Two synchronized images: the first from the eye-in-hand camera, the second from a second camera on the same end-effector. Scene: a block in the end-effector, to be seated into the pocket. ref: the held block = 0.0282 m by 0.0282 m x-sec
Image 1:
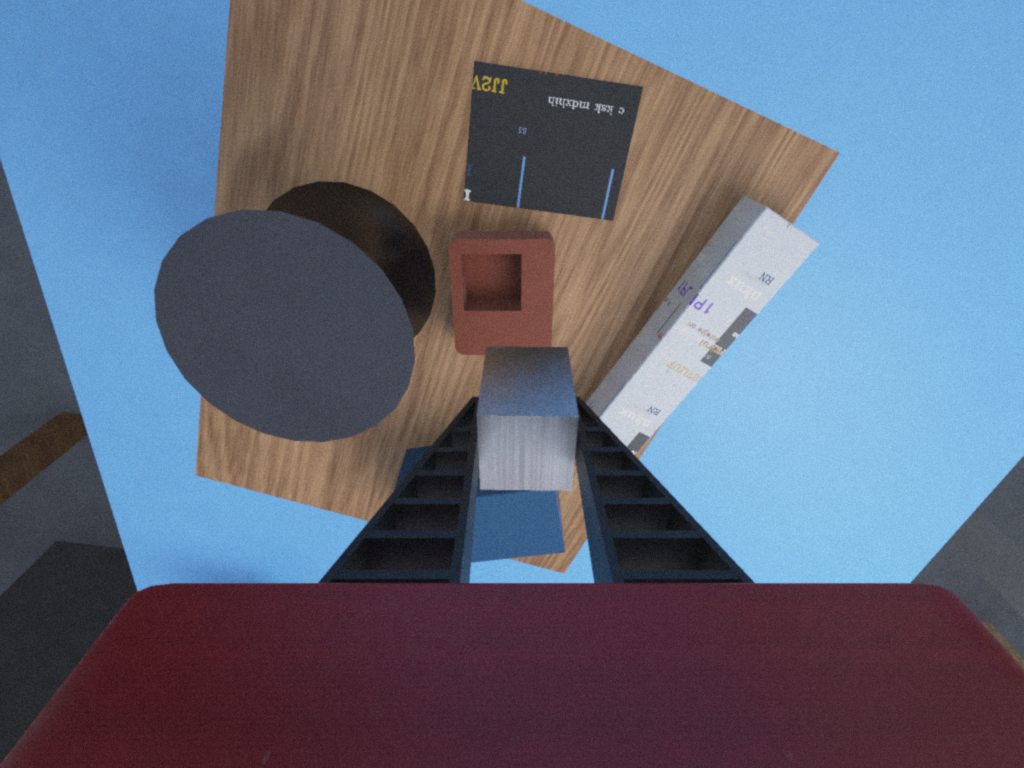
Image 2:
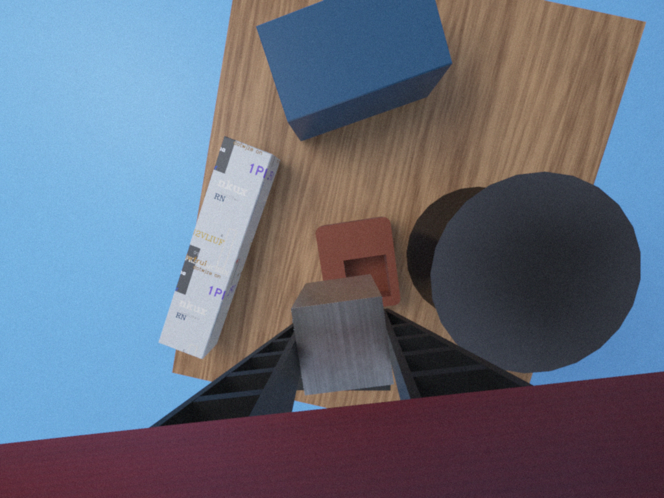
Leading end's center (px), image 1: [526, 381]
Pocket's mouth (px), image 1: [492, 283]
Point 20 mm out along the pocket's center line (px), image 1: [490, 297]
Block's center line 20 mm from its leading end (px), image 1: [526, 414]
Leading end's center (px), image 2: [342, 310]
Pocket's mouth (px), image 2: [367, 278]
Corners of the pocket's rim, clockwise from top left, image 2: [343, 260], [385, 254], [391, 295], [349, 301]
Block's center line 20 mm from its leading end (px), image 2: [342, 325]
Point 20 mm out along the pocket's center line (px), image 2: [369, 285]
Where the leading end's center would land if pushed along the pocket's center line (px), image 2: [343, 271]
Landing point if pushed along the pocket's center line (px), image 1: [523, 296]
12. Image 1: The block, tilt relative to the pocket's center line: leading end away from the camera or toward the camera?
Toward
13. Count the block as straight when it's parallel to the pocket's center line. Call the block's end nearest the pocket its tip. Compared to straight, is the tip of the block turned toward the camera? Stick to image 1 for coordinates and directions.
Yes
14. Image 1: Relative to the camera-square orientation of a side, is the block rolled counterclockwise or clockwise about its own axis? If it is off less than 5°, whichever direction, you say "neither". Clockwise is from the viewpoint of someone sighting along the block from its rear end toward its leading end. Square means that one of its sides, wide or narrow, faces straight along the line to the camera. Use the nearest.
neither
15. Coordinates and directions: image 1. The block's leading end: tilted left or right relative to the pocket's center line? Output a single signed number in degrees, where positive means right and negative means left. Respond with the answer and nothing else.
1
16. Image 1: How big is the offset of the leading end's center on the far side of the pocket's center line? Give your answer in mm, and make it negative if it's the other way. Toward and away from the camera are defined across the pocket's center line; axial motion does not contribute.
6
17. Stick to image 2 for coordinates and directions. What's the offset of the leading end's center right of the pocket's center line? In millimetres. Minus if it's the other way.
-17
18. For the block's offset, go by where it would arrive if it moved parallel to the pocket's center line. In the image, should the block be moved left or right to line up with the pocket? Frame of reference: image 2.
Right
